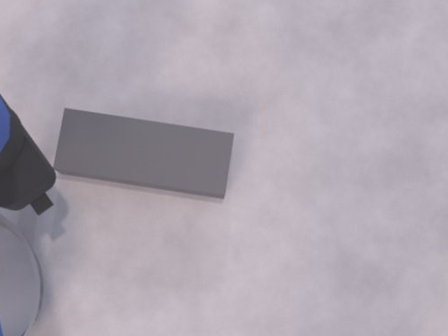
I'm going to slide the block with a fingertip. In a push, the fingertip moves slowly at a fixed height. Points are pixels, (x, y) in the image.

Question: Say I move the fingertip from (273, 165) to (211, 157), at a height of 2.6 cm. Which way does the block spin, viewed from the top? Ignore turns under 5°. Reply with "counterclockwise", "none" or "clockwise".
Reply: none
